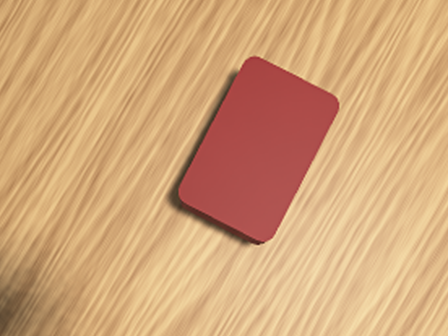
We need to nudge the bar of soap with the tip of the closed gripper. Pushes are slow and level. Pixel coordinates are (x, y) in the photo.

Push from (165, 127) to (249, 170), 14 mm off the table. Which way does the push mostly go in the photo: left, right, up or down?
right

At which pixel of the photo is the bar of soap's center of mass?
(256, 153)

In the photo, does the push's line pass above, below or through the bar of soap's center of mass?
Below it

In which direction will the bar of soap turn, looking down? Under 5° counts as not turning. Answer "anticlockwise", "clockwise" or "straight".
anticlockwise
